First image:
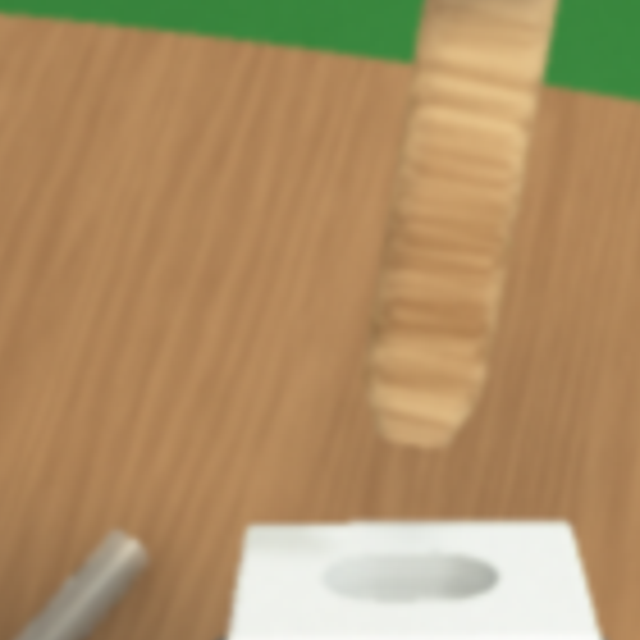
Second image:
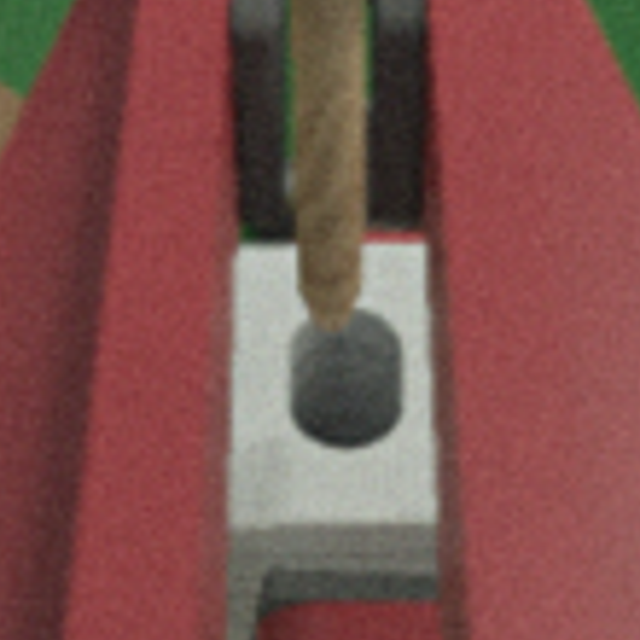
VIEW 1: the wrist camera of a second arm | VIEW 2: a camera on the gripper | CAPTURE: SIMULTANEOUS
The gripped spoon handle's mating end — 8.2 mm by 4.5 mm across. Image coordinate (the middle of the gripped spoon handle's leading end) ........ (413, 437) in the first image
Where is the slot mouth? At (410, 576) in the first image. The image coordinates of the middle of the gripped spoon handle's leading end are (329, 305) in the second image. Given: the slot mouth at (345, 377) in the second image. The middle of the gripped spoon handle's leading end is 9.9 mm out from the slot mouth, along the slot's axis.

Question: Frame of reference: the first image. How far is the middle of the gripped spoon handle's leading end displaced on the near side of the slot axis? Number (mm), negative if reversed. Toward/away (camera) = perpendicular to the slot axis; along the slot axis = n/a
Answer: -1.1
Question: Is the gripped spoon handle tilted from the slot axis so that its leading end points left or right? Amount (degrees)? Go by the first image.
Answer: 9 deg left
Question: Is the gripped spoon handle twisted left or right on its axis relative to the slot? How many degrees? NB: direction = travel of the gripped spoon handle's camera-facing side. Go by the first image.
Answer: 0 deg
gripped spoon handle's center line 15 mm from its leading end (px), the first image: (450, 224)
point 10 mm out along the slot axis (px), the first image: (410, 440)
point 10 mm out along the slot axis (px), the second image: (345, 306)
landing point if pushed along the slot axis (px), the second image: (330, 374)
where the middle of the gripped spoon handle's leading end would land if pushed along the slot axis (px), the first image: (413, 570)
